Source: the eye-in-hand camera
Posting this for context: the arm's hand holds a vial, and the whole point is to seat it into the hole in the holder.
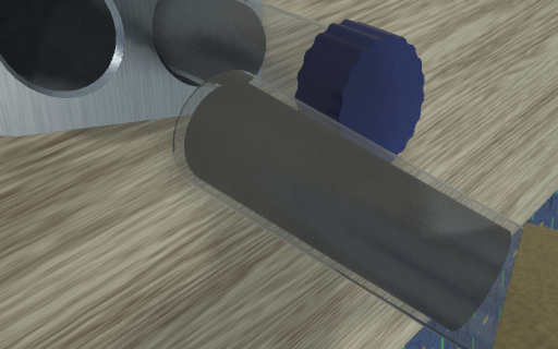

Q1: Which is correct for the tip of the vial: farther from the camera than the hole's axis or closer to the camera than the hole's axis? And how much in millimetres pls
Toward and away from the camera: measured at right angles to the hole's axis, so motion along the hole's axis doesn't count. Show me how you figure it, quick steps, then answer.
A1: Tip at [223, 130], hole at [61, 33]
Gap along the axis ≈ 55.1 mm
Pushed straight in, it lands at [60, 56]
Its miss has a component of 6.0 px farther from the camera
Scale that way ≈ 4.62 px/mm
Offset = 6.0 / 4.62 = 1.3 mm
=> farther, 1.3 mm
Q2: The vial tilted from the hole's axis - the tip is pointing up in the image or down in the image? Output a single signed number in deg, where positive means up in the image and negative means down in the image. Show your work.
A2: Tip at [223, 130]
50 mm back along its center line: [411, 240]
If it were straight, that would be at [407, 214]
The difference has a component of 23.7 px down in the image
At about 4.98 px/mm, that's 23.7 / 4.98 = 4.8 mm
Its rear end leans asin(4.8 / 50) = 6° that way, so its tip points up in the image
=> 6
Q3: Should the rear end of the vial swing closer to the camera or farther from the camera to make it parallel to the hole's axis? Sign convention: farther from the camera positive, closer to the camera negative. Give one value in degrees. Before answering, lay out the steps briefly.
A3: If it were straight, the vial would be seen about 43° from end-on
It's seen about 51° from end-on
Its rear end leans 51 - 43 = 8° farther from the camera, so its tip points closer to the camera
=> -8
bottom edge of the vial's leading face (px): [199, 180]
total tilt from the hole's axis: 9°
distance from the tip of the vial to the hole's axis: 5.4 mm
